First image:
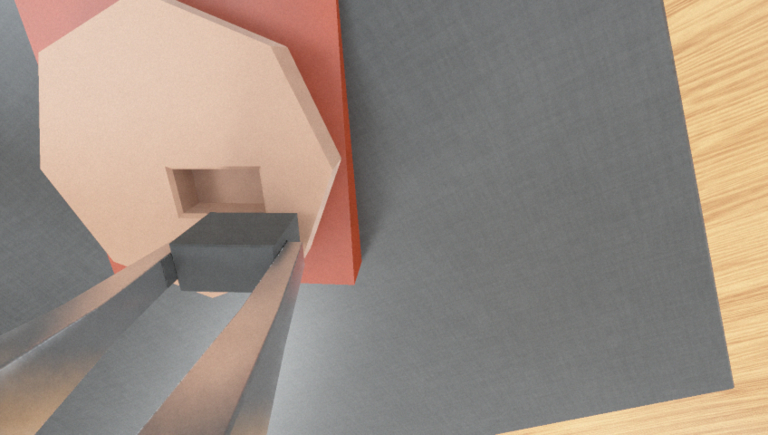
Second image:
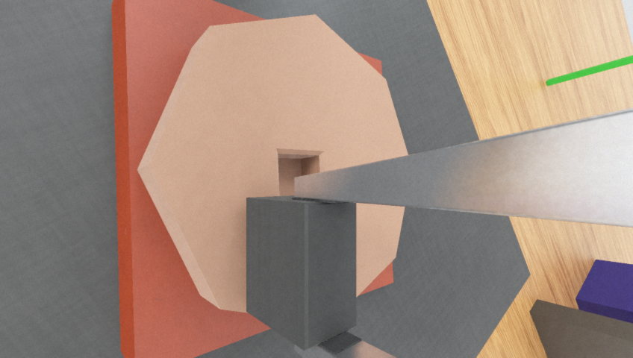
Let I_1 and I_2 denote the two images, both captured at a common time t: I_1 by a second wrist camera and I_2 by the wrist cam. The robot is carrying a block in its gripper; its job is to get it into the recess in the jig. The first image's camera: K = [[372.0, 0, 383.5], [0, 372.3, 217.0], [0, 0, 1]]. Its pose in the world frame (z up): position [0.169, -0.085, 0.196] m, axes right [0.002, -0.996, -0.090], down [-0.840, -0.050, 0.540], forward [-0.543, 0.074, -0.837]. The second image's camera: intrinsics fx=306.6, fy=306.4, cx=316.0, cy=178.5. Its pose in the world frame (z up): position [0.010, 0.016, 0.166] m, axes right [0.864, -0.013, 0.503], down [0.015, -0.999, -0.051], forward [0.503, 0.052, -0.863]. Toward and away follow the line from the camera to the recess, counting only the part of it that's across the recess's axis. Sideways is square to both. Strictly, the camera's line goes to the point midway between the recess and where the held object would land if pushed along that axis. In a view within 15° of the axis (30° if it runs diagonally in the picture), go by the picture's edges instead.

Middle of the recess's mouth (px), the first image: (217, 193)
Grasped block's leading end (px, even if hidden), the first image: (257, 233)
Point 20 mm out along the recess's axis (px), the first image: (195, 208)
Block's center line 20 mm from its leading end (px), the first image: (241, 250)
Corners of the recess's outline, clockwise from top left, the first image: (169, 170), (257, 170), (264, 216), (181, 214)
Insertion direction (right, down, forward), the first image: [0.09, -0.40, 0.91]
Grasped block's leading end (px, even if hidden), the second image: (270, 249)
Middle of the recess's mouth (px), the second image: (304, 202)
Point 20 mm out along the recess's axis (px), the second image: (333, 202)
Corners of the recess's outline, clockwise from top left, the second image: (280, 153), (321, 154), (326, 247), (284, 256)
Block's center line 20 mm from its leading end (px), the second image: (300, 259)
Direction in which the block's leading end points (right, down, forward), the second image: [-0.65, 0.00, 0.76]
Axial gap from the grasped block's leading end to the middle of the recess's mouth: 2.6 mm
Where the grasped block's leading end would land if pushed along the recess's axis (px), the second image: (267, 248)
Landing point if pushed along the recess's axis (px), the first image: (259, 230)
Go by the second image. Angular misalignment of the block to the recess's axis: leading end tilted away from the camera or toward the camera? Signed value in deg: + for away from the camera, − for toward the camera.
-2
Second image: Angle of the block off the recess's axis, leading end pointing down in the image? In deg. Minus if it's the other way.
-3
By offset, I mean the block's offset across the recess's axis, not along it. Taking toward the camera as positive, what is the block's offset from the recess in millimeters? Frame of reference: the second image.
16.4 mm
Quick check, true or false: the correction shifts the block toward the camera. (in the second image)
False
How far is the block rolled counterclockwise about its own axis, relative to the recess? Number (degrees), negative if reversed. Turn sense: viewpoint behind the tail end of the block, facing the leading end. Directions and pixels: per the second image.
-1
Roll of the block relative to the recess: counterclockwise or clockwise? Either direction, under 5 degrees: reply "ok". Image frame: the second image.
ok
